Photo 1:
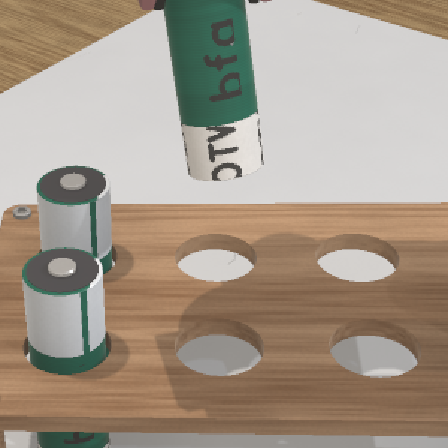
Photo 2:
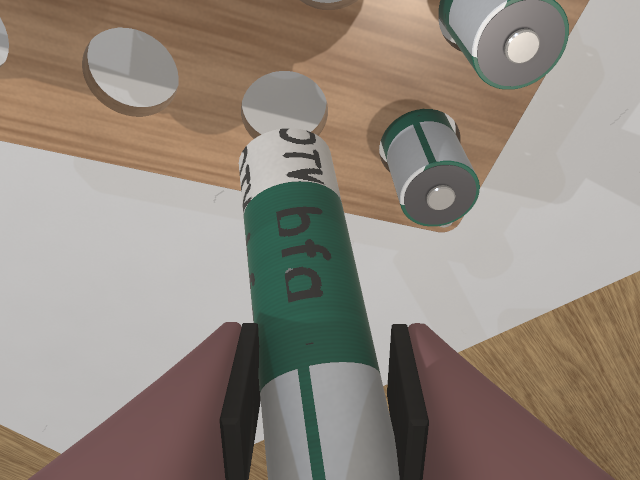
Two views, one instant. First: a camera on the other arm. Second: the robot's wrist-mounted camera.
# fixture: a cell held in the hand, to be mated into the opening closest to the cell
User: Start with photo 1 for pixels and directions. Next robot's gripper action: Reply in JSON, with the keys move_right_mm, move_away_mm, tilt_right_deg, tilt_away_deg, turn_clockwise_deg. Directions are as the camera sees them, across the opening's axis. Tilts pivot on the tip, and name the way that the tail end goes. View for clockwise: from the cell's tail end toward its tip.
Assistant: {"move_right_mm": -1.8, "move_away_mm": 3.7, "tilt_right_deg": 9, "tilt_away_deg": -12, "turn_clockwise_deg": 0}
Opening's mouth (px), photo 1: x=215, y=256
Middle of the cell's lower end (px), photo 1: x=226, y=168
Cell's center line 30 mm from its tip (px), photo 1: x=209, y=44
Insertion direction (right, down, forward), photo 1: [0.05, 0.76, 0.65]
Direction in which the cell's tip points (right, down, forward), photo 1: [0.19, 0.88, 0.44]
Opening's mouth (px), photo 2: x=284, y=112
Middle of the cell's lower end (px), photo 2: x=285, y=161
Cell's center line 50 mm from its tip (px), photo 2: x=324, y=408
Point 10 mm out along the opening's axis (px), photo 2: x=285, y=133
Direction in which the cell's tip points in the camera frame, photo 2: [-0.15, -0.81, 0.57]
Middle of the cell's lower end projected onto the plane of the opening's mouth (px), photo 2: x=282, y=97
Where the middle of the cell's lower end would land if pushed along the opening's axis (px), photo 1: x=222, y=265
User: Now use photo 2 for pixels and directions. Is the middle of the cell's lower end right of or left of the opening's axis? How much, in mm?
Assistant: Left, 0.4 mm
